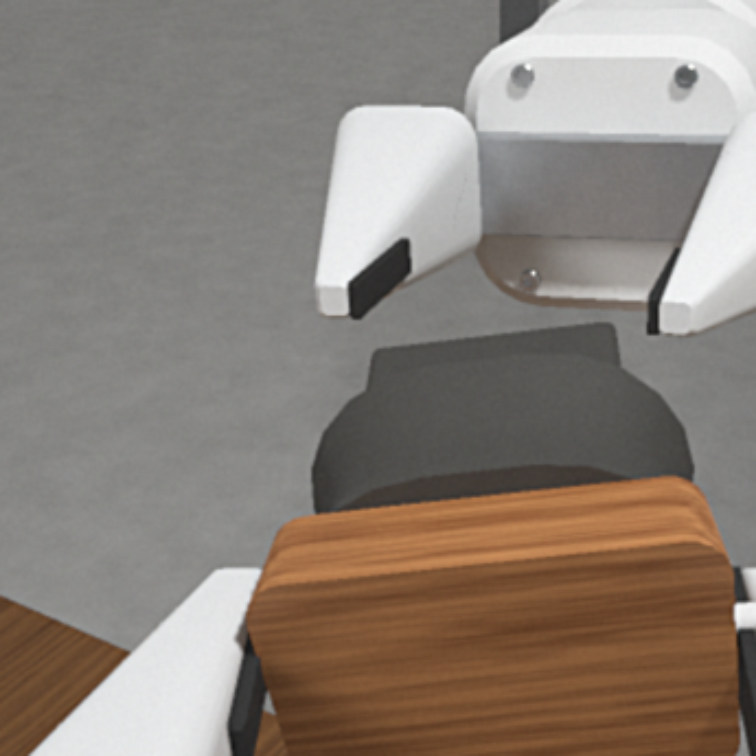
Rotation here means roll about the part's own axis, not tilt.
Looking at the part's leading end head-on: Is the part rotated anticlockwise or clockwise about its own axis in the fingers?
Clockwise
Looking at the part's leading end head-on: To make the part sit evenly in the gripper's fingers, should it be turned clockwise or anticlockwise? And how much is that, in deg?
Anticlockwise, 8°
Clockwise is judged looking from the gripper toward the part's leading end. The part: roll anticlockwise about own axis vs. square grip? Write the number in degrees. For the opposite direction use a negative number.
8
